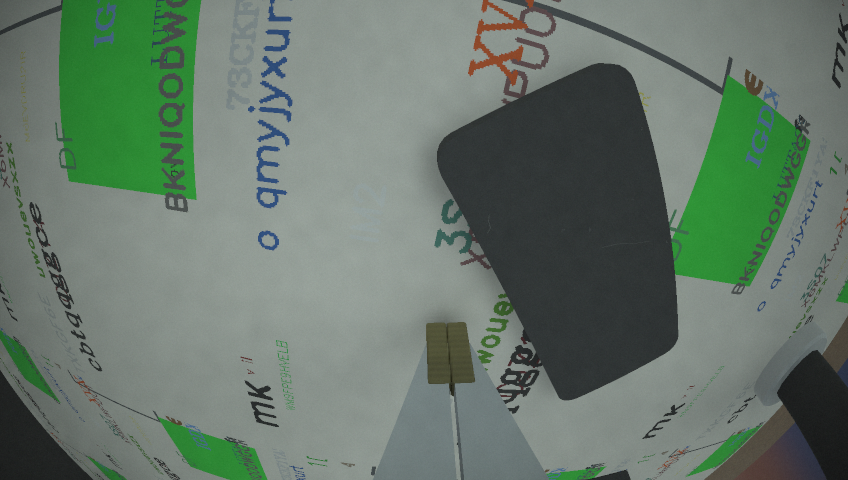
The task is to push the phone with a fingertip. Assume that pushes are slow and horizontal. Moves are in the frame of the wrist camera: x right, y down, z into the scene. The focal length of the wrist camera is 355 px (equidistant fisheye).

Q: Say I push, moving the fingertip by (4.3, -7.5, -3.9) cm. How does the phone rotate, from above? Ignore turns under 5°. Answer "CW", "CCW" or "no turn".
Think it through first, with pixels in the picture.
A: The push goes from (445, 330) to (585, 122).
In the picture, it goes mostly up.
The center of mass is at (594, 272).
The push's line passes left of the center of mass.
Pushing up, left of the center of mass, turns it clockwise.
Answer: CW
